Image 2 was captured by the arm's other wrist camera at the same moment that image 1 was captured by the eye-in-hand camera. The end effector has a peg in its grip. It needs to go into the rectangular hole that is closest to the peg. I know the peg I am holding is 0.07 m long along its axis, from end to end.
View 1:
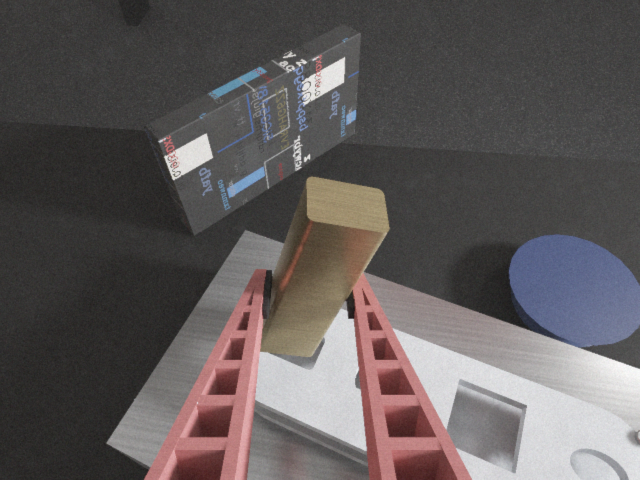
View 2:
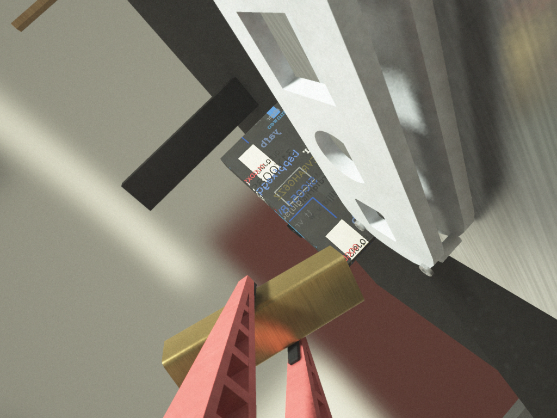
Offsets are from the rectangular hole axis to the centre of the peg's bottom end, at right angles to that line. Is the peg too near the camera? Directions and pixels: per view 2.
Yes
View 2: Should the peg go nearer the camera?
No
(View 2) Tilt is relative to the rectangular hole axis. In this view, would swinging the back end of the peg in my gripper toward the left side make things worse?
Yes
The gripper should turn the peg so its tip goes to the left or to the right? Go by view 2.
So the tip goes to the left.
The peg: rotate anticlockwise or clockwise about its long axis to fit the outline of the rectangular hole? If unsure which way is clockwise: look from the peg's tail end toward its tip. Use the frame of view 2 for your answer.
Clockwise
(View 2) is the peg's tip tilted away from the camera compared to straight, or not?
yes
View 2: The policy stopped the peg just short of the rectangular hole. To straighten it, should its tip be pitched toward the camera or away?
Its tip should be pitched toward the camera.
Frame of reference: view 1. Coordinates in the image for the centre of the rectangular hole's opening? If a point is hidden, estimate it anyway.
(295, 344)
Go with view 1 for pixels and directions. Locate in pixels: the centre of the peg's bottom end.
(285, 335)
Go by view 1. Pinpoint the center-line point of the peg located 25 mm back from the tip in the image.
(302, 298)
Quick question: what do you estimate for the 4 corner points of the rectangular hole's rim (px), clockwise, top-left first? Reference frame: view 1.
(280, 319), (326, 337), (311, 371), (263, 351)
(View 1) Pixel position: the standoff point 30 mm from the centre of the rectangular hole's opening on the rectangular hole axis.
(291, 309)
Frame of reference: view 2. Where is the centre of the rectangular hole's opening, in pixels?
(375, 220)
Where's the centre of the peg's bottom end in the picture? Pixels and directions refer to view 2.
(346, 272)
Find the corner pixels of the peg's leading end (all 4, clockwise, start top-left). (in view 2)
(328, 244), (344, 256), (365, 302), (348, 286)
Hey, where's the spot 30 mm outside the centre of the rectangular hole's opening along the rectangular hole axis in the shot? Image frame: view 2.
(323, 275)
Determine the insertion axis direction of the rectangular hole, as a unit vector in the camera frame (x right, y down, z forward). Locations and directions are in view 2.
[0.70, -0.71, 0.09]
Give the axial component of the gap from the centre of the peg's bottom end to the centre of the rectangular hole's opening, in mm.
23.4
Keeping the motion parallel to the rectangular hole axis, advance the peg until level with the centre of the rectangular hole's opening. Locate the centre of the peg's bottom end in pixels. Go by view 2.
(388, 227)
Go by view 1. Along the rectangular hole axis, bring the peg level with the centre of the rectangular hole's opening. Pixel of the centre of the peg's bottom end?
(289, 360)
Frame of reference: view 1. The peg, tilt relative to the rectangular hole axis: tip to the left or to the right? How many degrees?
16.7 degrees left
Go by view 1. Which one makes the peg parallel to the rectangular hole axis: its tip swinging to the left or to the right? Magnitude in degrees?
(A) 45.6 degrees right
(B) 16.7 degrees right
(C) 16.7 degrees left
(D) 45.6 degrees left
B
